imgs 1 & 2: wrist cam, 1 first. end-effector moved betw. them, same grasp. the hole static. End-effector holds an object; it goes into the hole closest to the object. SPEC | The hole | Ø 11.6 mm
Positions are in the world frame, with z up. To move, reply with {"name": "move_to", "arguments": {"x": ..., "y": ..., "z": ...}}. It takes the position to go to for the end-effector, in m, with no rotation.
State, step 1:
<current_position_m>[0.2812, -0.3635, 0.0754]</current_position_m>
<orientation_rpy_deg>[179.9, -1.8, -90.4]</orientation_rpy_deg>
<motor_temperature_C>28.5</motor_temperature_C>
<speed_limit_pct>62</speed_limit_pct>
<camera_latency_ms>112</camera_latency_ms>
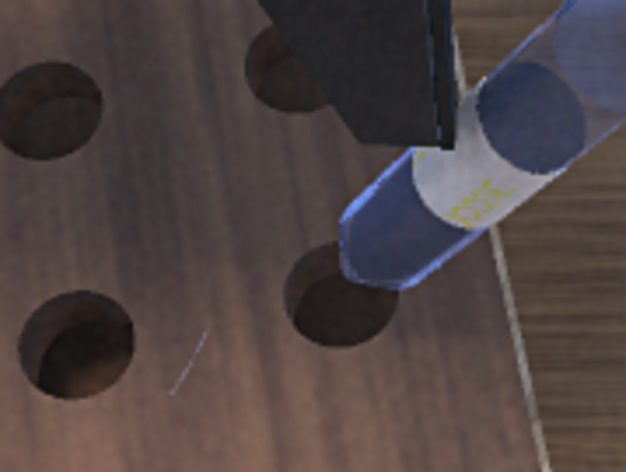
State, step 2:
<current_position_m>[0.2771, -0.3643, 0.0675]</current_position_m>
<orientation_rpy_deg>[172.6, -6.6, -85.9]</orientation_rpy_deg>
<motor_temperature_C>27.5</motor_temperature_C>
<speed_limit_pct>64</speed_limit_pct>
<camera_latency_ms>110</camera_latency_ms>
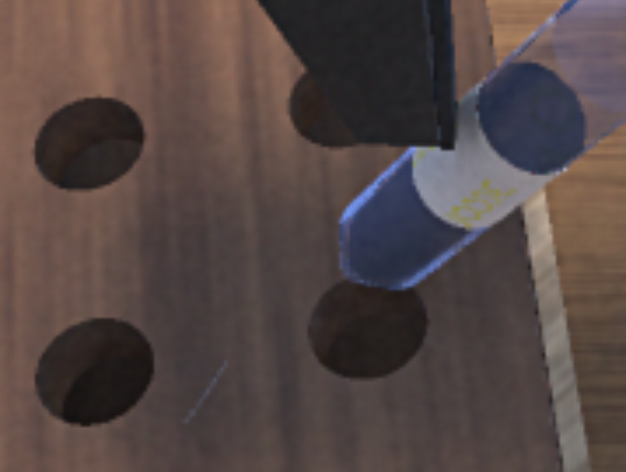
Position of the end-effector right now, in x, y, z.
[0.2771, -0.3643, 0.0675]
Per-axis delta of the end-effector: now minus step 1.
[-0.0041, -0.0008, -0.0079]
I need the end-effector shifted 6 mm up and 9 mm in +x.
{"name": "move_to", "arguments": {"x": 0.2861, "y": -0.3643, "z": 0.0735}}
